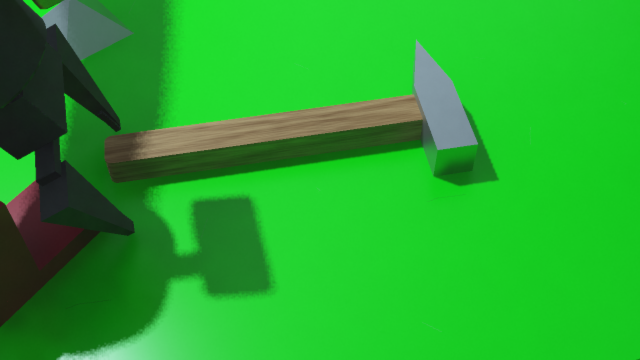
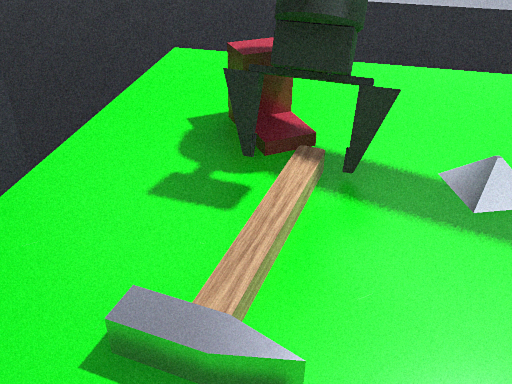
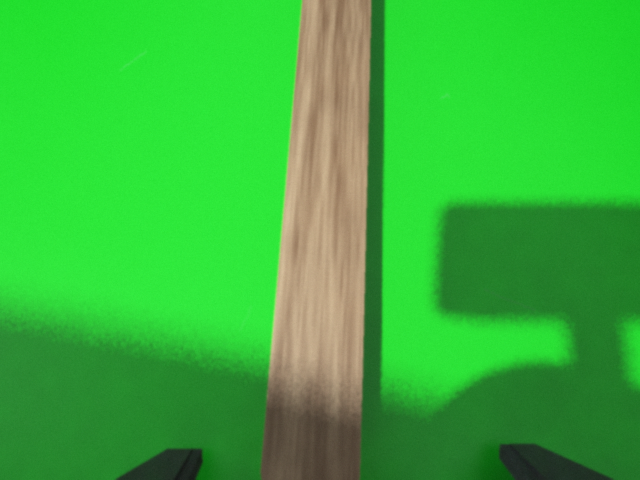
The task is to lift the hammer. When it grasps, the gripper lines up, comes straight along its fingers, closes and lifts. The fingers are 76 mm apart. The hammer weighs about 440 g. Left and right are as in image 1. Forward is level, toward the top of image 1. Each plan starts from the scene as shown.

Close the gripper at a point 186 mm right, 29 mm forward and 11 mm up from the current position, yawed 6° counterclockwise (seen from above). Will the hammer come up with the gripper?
Yes

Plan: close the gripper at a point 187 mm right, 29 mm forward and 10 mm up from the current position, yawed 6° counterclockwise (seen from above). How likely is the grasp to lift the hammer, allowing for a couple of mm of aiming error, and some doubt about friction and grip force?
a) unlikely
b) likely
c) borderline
b

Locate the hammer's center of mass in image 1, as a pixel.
(417, 117)

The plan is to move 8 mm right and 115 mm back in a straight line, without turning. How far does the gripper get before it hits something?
About 18 mm

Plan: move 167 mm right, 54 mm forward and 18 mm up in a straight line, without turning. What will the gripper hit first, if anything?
Nothing
